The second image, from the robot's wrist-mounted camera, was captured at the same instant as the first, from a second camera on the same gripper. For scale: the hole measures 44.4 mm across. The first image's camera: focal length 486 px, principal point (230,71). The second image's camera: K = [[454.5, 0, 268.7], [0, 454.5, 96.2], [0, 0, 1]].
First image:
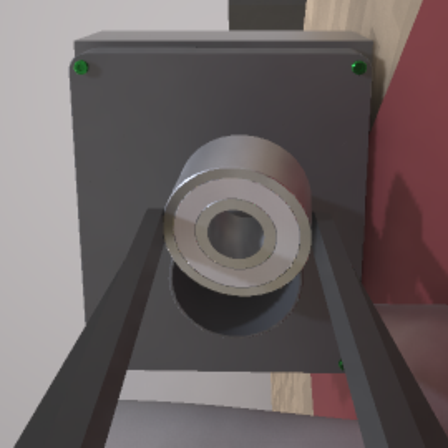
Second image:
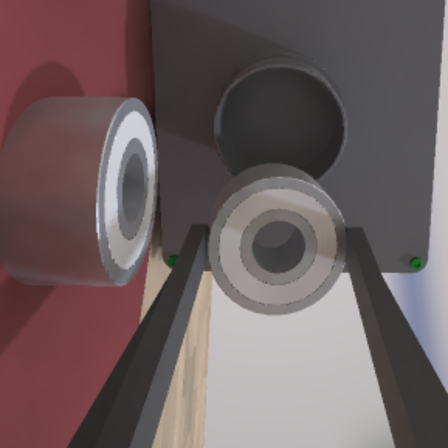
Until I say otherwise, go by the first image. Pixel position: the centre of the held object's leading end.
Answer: (243,195)
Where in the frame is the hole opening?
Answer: (235,279)
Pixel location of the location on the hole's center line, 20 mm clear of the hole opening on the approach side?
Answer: (234,319)
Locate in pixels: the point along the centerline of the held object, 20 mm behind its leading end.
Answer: (235,233)
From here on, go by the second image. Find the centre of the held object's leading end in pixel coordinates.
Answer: (271,224)
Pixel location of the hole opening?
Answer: (279,130)
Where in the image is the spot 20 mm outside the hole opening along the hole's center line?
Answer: (279,147)
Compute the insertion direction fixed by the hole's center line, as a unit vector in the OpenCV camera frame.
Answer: [0.02, -0.18, 0.98]
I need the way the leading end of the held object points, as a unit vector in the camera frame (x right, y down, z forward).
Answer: [-0.10, -0.06, 0.99]
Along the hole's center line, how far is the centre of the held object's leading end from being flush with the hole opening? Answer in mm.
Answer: 3.9 mm
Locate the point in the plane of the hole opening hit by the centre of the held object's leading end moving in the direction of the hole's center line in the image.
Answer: (272,219)
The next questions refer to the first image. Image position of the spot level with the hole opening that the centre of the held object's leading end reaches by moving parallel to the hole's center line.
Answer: (243,190)
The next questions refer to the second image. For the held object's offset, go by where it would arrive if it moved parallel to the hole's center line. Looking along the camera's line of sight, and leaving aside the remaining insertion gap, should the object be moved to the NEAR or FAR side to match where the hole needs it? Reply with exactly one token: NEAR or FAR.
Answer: NEAR
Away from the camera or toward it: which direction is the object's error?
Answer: Away from the camera.
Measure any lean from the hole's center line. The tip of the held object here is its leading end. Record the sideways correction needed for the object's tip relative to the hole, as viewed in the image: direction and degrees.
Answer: Right, 7°
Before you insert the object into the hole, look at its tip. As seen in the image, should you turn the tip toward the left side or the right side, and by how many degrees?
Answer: The right side, 7 degrees
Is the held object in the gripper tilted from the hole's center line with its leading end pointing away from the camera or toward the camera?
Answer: Away
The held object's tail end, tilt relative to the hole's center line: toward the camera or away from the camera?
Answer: Toward
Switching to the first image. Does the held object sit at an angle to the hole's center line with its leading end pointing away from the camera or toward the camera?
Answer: Toward
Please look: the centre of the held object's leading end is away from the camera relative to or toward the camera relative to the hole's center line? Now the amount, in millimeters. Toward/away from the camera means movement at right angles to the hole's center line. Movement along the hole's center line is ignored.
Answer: Toward, 33.0 mm
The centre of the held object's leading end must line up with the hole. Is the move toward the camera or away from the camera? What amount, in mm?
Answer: Away, 33.0 mm
